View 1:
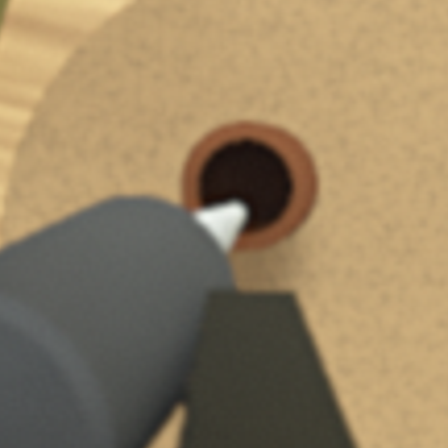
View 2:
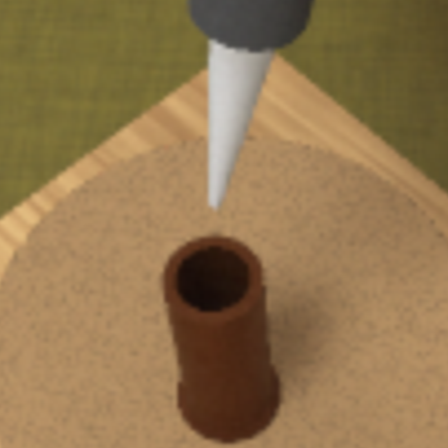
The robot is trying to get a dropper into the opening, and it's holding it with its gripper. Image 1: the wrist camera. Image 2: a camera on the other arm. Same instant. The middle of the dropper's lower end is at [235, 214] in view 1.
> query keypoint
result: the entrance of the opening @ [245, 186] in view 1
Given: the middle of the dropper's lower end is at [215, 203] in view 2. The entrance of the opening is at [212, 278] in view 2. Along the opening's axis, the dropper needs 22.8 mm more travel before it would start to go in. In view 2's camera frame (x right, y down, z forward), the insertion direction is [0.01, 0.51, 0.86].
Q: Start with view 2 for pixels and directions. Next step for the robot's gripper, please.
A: Swing the dropper's back end 9 degrees left, pivoting on its tip. Move the dropper 2.4 mm left and 2.7 mm to the near side. Then guide it straight in.
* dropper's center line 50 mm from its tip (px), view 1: [144, 289]
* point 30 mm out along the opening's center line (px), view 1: [234, 188]
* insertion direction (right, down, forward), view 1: [0.04, -0.11, 0.99]
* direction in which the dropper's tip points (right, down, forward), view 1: [0.15, -0.21, 0.96]
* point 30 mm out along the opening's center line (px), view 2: [201, 195]
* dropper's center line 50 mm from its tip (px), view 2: [247, 18]
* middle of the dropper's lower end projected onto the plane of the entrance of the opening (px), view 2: [223, 265]
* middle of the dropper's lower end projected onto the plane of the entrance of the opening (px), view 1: [243, 209]
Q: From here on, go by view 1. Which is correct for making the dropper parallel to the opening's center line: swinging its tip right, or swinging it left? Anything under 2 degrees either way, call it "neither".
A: left
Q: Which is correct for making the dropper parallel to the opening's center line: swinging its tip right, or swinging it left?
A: left
